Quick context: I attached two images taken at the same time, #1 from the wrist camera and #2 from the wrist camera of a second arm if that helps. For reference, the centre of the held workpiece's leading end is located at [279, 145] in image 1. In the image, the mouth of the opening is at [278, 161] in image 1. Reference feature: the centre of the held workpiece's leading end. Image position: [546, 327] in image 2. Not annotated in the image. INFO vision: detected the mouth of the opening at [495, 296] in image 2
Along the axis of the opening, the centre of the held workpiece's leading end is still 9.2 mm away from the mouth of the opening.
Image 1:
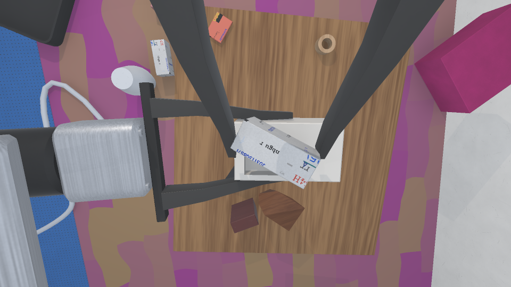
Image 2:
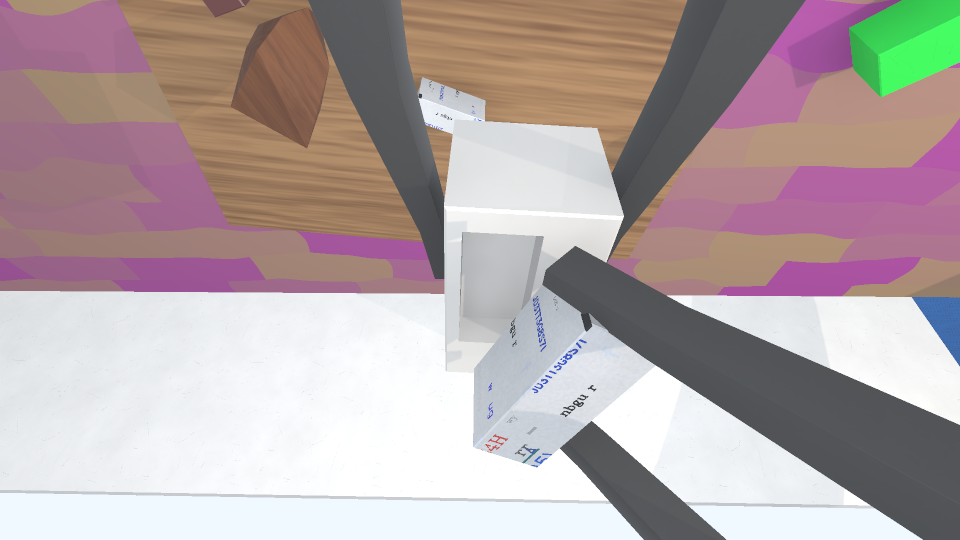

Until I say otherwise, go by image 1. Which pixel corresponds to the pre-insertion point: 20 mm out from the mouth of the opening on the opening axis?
[280, 171]

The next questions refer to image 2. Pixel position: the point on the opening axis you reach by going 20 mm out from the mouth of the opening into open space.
[495, 364]

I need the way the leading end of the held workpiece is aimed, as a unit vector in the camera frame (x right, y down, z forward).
[0.00, -0.58, 0.81]

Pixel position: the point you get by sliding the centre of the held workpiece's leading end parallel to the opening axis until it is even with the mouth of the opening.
[543, 297]

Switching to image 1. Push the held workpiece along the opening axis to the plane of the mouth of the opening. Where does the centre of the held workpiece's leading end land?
[278, 142]

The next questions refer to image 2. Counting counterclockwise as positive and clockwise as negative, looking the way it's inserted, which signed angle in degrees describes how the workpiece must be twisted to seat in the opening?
26°

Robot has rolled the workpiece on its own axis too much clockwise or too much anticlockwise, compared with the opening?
clockwise

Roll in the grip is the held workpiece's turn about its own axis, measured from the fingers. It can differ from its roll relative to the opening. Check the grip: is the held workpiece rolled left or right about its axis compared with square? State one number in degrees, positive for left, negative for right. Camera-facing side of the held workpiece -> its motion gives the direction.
-26

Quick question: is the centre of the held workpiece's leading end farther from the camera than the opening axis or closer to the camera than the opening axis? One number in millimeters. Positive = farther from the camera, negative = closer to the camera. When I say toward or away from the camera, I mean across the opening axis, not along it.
1.5

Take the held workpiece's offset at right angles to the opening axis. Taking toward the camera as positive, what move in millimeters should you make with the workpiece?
1.5 mm

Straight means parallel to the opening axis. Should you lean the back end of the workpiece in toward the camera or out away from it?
away

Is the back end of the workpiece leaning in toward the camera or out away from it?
toward

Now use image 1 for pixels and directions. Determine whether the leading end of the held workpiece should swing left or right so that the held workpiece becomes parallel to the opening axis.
left
